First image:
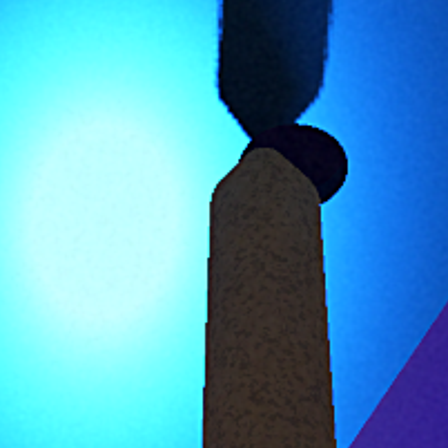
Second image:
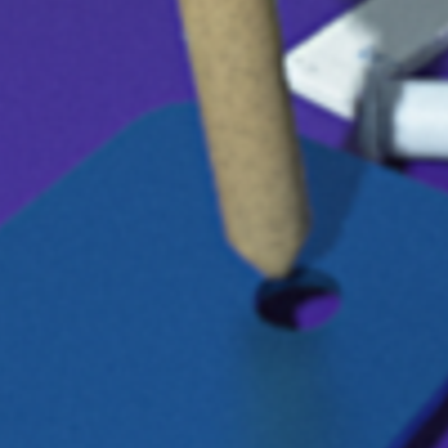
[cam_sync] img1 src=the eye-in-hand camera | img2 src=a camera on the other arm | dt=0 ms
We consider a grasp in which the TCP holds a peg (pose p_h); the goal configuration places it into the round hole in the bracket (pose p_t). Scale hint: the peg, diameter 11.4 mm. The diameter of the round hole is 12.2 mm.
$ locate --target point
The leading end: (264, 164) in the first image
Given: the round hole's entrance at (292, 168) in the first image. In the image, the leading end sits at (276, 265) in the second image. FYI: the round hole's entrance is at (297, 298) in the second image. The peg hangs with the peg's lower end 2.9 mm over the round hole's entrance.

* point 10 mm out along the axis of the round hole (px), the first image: (300, 230)
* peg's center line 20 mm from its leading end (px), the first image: (266, 296)
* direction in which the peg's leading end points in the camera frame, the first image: [0.04, -0.45, 0.89]
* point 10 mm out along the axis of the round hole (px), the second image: (291, 243)
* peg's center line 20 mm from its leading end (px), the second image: (255, 148)
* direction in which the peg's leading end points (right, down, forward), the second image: [0.08, 0.77, 0.63]
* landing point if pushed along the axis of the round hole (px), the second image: (278, 280)
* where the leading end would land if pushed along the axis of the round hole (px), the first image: (262, 147)
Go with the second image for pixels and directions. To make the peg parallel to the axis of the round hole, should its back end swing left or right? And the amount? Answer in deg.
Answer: 2.6° right
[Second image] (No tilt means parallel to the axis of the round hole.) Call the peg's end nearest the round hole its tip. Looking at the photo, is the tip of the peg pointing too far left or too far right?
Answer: It's pointing too far right.
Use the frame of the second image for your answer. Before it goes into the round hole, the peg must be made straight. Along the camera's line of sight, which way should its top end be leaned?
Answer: Toward the camera
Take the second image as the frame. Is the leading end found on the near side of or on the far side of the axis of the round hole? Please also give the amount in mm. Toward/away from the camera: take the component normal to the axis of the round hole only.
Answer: 4 mm to the far side
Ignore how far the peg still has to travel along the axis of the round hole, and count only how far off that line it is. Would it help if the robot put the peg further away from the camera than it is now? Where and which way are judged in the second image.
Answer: No
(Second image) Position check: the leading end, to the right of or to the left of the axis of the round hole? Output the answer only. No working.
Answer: left
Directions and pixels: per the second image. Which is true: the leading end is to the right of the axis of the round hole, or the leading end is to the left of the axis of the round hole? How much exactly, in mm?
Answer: 2 mm left
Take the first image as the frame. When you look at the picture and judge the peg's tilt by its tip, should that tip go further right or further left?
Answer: The tip should go further left.
